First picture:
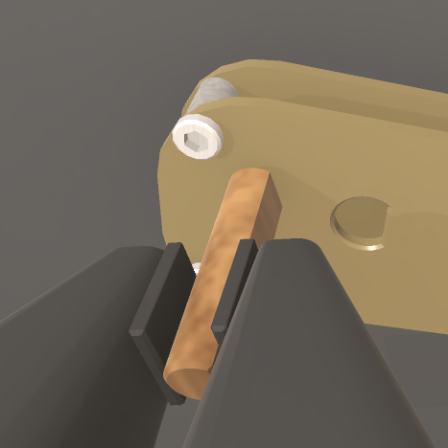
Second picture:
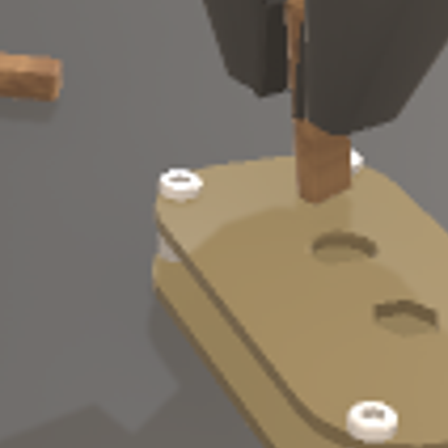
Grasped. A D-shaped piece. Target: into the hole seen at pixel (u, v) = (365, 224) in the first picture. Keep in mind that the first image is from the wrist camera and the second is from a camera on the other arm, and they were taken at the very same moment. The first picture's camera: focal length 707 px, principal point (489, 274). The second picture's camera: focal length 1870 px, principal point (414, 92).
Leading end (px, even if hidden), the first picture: (260, 187)
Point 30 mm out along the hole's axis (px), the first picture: (340, 399)
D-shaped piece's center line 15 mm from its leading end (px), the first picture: (233, 276)
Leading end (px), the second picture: (324, 192)
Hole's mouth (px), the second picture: (342, 248)
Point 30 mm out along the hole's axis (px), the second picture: (363, 41)
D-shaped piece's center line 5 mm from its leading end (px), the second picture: (323, 161)
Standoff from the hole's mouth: 1 mm
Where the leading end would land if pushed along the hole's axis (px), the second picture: (324, 196)
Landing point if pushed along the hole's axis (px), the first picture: (261, 184)

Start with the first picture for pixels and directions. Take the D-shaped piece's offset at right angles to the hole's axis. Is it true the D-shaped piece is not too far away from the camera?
Yes

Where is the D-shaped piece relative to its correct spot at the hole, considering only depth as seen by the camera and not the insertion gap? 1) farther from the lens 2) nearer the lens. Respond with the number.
2

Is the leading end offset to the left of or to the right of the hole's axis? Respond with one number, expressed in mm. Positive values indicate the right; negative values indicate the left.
-14

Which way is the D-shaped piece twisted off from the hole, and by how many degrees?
Counterclockwise, 16°

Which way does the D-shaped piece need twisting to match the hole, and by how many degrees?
Clockwise, 16°

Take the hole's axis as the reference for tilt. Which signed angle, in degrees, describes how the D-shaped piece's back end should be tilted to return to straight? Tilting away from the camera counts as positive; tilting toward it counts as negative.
-8°

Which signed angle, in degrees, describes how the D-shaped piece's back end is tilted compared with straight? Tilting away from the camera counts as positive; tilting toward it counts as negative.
+8°

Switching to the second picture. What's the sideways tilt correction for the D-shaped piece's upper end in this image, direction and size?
Right, 7°

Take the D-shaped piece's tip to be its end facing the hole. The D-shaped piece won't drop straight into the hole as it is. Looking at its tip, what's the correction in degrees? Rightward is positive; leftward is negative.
-7°

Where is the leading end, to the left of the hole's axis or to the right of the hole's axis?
Left
